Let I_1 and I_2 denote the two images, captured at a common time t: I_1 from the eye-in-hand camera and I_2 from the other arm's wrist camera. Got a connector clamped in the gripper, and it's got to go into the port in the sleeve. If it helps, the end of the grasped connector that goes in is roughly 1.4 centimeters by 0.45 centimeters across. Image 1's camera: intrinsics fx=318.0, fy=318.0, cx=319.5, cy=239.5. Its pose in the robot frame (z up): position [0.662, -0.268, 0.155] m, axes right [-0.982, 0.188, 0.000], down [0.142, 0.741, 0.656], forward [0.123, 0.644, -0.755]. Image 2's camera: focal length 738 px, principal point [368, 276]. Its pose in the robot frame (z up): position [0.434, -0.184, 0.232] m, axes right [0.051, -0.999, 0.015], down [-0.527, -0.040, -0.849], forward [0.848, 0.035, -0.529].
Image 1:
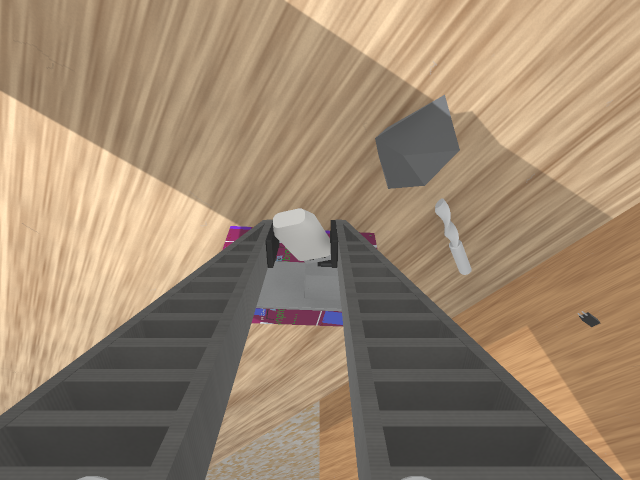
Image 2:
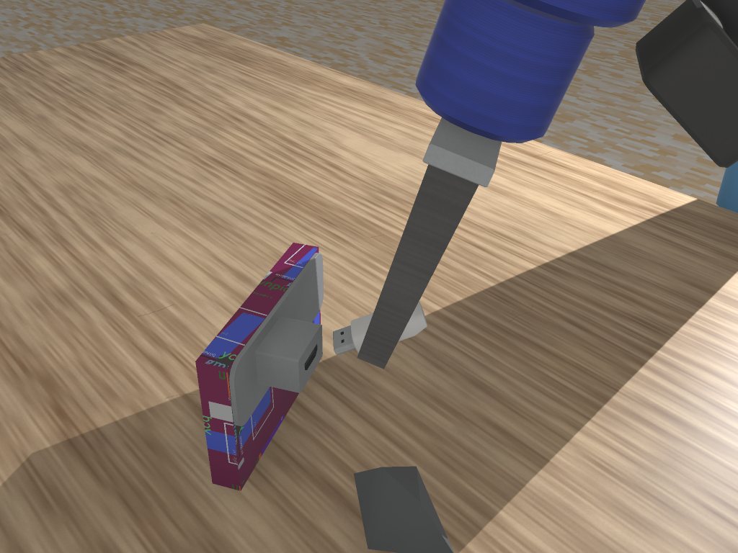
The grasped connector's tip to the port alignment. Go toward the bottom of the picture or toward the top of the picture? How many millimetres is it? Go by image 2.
Down, 7.7 mm
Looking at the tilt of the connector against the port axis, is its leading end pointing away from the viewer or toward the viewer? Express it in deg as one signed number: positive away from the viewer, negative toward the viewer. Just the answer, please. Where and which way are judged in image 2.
-3
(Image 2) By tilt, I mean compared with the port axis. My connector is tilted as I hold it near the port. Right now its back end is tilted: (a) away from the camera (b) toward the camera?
a
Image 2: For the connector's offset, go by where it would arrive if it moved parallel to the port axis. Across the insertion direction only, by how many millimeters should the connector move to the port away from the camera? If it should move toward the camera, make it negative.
-2.1 mm
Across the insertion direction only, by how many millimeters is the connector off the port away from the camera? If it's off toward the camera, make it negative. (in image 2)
+2.1 mm
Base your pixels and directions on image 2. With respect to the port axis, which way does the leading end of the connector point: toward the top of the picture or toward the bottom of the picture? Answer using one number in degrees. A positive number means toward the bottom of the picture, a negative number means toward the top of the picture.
+30
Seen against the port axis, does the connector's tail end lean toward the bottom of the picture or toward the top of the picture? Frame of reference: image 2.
Up
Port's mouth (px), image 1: [331, 263]
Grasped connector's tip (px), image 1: [320, 257]
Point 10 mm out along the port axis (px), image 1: [333, 249]
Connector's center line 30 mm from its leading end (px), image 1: [297, 229]
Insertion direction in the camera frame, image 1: [-0.06, 0.75, 0.65]
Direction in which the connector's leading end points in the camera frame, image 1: [0.31, 0.43, 0.85]
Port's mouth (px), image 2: [311, 358]
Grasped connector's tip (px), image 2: [334, 344]
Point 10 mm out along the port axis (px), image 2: [333, 363]
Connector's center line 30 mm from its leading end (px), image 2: [401, 321]
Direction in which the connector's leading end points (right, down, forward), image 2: [-0.94, 0.34, 0.11]
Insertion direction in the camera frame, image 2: [-0.95, -0.17, 0.25]
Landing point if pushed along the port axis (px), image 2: [316, 340]
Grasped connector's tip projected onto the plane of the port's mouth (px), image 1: [319, 269]
